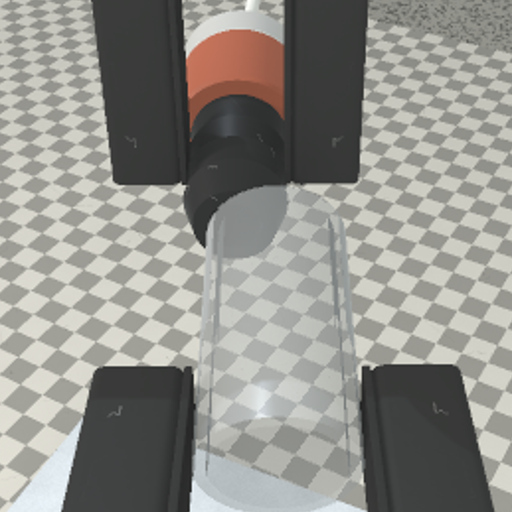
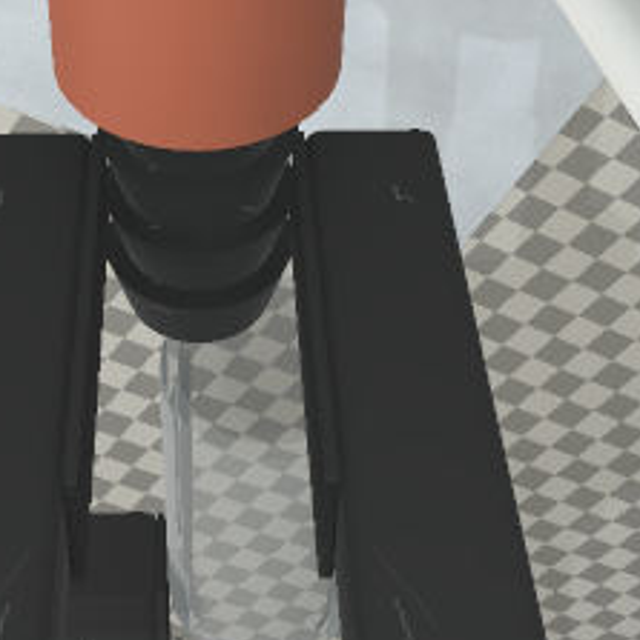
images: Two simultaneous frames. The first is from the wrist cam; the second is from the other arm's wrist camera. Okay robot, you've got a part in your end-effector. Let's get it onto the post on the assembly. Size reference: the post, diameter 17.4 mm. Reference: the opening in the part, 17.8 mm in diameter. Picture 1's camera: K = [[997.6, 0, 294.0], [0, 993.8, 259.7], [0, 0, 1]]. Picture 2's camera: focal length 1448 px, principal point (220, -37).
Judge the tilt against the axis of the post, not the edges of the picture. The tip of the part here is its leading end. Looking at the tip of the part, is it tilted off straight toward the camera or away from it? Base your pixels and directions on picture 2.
Toward
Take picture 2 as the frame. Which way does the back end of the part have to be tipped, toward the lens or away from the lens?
Toward the lens
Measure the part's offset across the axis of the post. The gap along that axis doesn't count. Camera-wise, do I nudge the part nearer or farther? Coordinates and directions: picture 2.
farther
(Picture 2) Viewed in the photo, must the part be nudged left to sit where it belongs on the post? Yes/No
Yes
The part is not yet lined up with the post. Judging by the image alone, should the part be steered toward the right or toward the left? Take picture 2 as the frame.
Toward the left
